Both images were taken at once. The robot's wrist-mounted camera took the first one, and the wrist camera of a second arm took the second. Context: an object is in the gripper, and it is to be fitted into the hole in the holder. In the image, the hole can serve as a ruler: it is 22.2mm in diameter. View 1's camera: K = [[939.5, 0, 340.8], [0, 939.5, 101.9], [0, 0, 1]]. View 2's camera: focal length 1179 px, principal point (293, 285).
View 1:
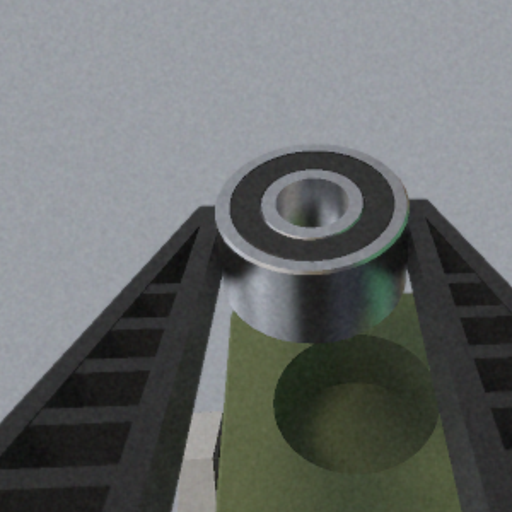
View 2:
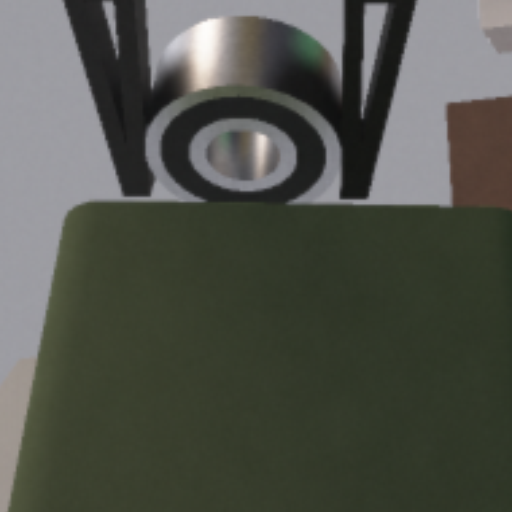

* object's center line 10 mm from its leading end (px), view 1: (312, 207)
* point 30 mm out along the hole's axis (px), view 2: (288, 120)
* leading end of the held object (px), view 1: (315, 271)
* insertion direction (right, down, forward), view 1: [0.01, 0.81, 0.58]
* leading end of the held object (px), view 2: (243, 155)
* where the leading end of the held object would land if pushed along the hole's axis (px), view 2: (228, 342)
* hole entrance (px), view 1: (356, 399)
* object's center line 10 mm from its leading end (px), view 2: (248, 91)
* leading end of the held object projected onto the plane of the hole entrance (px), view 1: (320, 401)
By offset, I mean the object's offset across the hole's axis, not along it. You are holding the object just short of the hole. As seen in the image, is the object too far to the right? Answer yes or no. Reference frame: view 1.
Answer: No
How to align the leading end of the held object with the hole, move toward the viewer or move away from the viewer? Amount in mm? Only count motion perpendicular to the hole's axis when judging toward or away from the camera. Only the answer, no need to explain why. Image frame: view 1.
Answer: 0.2 mm away
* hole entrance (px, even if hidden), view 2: (276, 343)
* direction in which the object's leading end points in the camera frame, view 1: [0.01, 0.81, 0.58]
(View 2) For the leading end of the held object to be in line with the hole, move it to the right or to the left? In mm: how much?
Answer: 4.8 mm right
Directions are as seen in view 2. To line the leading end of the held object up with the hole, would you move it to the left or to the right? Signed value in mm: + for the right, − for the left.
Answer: +4.8
